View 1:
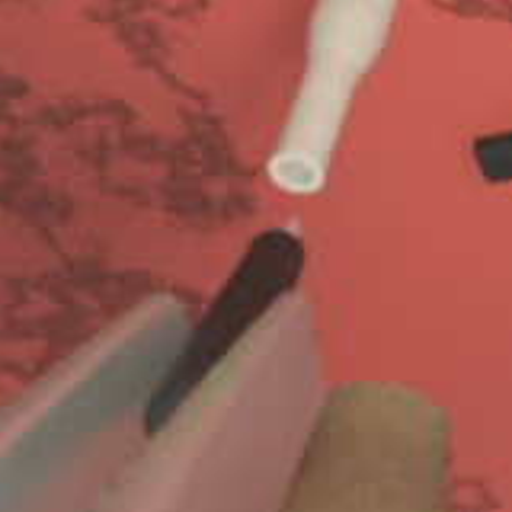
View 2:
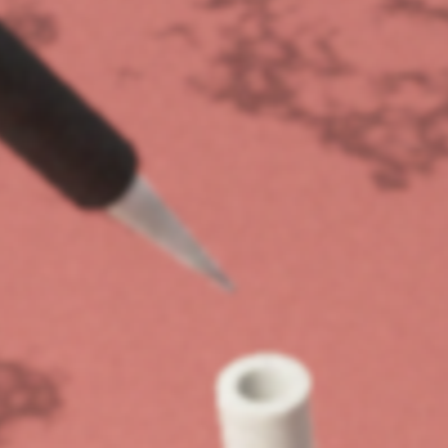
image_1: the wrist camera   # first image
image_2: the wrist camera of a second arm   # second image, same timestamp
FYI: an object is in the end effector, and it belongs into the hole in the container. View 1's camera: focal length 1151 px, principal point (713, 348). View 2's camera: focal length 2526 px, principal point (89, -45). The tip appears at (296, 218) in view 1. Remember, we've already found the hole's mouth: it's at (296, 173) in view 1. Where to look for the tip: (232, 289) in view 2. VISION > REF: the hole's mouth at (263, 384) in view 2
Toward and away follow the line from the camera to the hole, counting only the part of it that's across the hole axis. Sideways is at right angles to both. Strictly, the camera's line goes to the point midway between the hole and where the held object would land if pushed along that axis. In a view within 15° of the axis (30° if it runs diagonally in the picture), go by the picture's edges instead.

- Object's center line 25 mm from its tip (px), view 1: (280, 248)
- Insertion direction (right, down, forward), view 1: [0.00, -0.76, 0.65]
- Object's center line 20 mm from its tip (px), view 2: (146, 212)
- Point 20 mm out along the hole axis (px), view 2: (246, 240)
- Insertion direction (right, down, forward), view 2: [0.13, 0.87, 0.48]
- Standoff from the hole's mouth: 12.2 mm
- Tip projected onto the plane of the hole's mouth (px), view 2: (242, 375)
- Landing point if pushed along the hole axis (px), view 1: (311, 176)
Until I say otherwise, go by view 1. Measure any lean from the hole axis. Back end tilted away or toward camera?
toward
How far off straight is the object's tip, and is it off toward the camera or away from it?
33°, away from the camera
